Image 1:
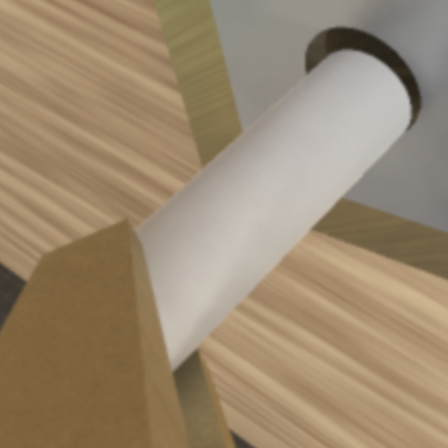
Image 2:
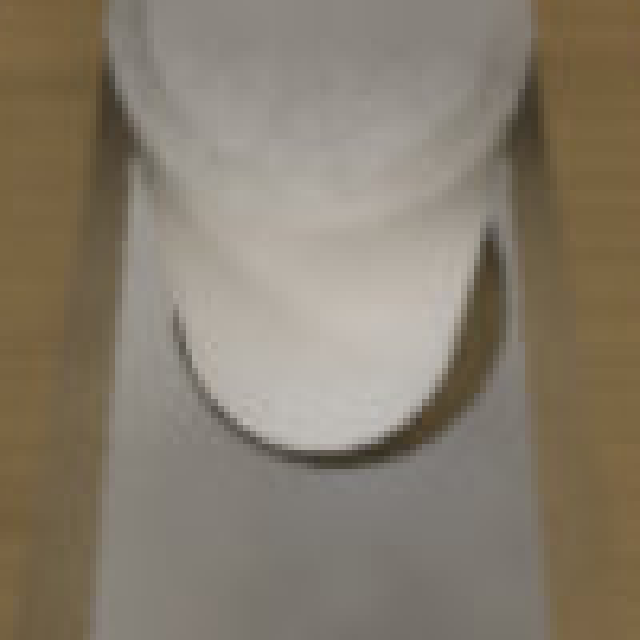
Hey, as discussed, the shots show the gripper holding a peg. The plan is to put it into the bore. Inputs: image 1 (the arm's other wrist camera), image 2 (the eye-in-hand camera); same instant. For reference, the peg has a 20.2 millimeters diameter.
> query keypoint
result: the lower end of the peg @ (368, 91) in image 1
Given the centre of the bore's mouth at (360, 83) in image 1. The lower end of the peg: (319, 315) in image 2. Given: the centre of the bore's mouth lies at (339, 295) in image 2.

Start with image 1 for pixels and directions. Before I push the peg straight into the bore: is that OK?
Not yet. Tilt the peg's rear end 2° right, pivoting on its tip. Shift the peg 2.1 mm left. Then push it straight in.
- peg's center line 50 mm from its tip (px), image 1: (203, 250)
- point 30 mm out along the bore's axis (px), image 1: (269, 178)
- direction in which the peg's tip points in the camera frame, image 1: [0.67, -0.57, 0.48]
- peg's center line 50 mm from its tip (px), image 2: (319, 165)
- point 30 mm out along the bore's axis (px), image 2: (321, 211)
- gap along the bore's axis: 0.5 mm
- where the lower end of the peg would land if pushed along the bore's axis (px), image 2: (320, 316)
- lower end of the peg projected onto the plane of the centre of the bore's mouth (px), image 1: (369, 89)
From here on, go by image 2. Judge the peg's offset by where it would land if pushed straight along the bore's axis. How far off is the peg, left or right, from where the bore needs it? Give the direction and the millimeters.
1.5 mm left
